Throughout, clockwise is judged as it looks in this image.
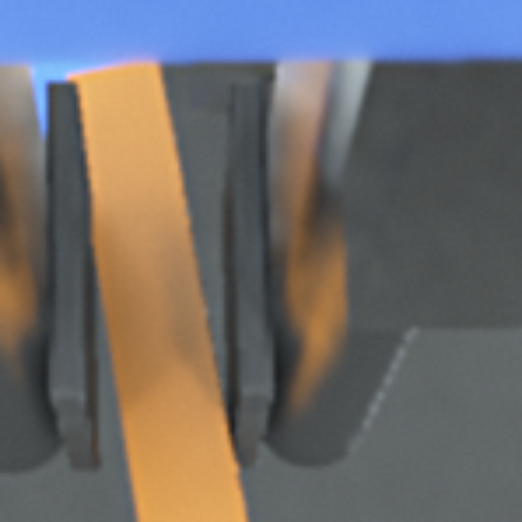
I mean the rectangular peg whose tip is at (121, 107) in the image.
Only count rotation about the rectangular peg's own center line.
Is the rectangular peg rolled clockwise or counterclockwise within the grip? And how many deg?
counterclockwise, 7°
